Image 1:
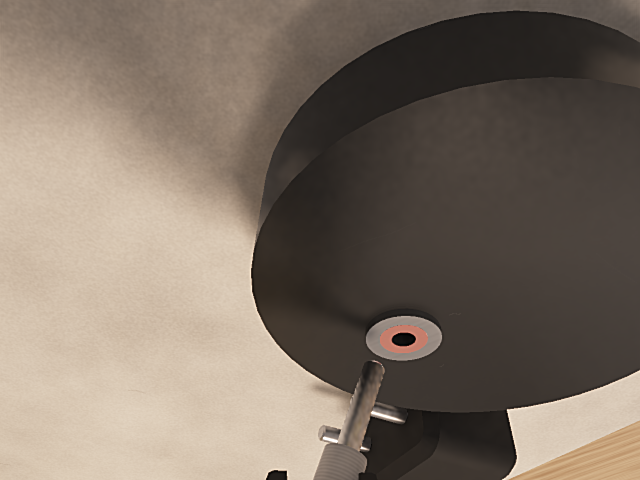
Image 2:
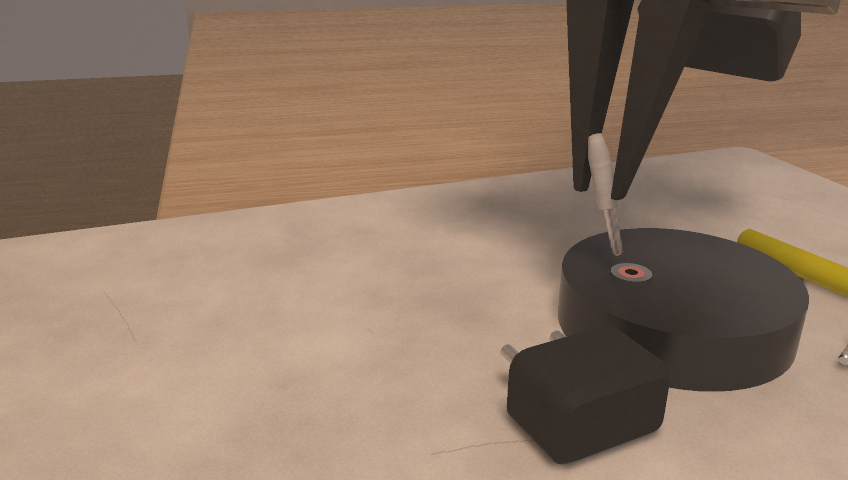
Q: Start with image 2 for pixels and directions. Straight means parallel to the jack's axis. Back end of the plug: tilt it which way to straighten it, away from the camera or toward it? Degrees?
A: Toward the camera, 5.3°
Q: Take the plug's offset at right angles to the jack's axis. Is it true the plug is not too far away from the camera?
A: No
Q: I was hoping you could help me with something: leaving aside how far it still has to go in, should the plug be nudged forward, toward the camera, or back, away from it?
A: forward
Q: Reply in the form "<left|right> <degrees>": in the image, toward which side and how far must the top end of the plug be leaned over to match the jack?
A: right 16.8
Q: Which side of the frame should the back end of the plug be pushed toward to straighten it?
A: Right
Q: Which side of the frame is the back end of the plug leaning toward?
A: Left
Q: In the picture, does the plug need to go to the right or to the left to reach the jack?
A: It needs to go to the right.
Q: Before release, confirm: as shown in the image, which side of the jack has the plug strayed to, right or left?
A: Left
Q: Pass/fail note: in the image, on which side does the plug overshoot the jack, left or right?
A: Left
